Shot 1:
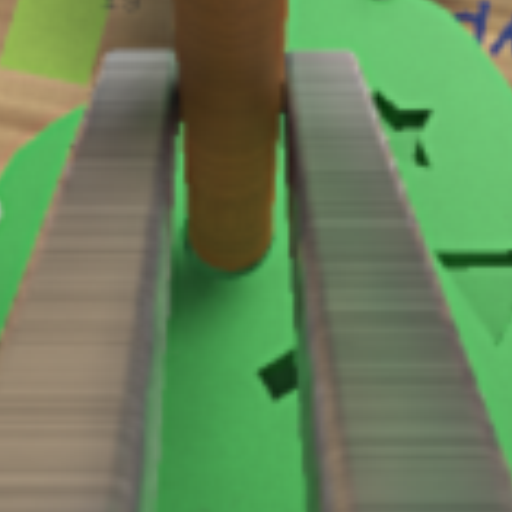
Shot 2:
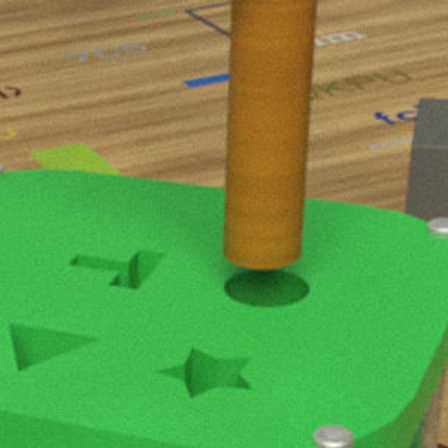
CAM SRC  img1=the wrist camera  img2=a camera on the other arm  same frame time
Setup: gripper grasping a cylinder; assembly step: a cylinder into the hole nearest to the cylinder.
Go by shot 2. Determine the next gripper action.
Move the cylinder 0.8 mm to the right. Then guide it straight in.
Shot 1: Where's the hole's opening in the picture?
(227, 233)
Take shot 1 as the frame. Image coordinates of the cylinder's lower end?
(230, 228)
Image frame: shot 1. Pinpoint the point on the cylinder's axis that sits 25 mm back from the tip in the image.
(230, 155)
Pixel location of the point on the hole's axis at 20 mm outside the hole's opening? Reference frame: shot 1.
(227, 178)
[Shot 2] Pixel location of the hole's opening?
(266, 288)
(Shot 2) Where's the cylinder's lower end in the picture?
(261, 252)
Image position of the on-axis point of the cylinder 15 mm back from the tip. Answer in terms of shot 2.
(267, 133)
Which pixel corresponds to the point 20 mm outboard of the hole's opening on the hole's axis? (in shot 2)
(274, 131)
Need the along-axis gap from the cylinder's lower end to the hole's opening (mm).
4.6
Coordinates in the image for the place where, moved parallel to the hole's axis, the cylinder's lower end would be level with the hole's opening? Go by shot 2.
(260, 286)
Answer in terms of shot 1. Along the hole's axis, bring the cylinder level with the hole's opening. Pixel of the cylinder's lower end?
(230, 240)
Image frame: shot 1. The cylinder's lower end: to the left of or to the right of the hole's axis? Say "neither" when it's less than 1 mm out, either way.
neither
